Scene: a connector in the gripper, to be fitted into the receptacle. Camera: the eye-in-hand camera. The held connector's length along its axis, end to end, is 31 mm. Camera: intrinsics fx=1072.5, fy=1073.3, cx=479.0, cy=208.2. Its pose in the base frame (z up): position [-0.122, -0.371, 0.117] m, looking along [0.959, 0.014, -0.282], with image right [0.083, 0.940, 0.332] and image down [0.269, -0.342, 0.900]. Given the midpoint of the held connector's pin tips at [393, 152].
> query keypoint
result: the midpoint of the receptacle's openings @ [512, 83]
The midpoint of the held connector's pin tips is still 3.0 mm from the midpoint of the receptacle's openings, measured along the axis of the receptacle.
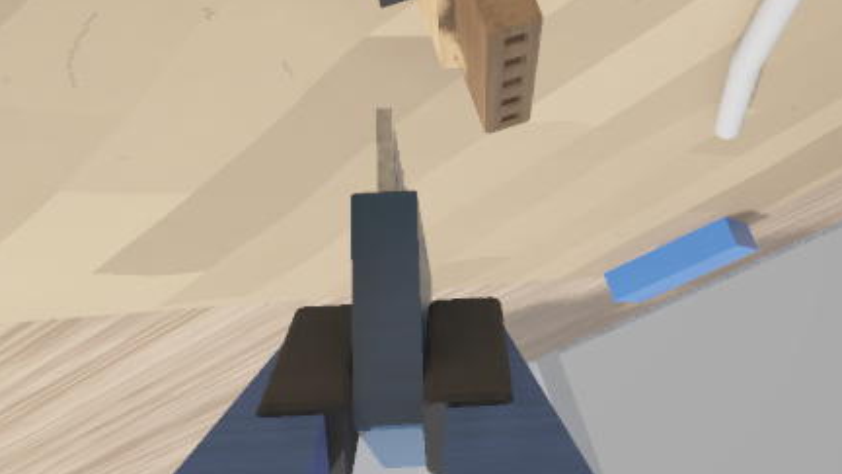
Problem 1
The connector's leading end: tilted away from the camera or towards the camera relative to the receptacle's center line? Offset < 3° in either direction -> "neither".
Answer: Away

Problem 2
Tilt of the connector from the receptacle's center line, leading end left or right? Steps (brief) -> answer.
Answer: Leading end at [393, 152]
30 mm back along its center line: [400, 438]
If it were straight, that would be at [487, 423]
The difference has a component of 84.1 px left
At about 10.25 px/mm, that's 84.1 / 10.25 = 8.2 mm
Its rear end leans asin(8.2 / 30) = 16° that way, so its leading end points right
So: Right

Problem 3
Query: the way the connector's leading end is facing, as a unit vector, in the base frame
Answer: [0.08, 0.28, -0.96]

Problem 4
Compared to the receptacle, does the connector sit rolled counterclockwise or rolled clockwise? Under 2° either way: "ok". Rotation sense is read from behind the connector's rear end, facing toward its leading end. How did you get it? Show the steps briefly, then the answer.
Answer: Across its leading end, its midline runs from [385, 153] to [400, 152]
Matched to the receptacle, that would run from [385, 153] to [400, 152]
So it's rolled about 0°
So: ok

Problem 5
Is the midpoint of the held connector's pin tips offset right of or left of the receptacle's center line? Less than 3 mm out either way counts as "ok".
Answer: Left

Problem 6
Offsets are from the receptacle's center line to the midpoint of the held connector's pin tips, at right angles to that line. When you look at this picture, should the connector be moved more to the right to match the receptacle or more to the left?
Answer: right

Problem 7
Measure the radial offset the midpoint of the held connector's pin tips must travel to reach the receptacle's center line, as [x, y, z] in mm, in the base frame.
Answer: [0.5, 14.5, 0.0]
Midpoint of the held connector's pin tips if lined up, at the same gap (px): [521, 108]
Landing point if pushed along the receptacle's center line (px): [384, 128]
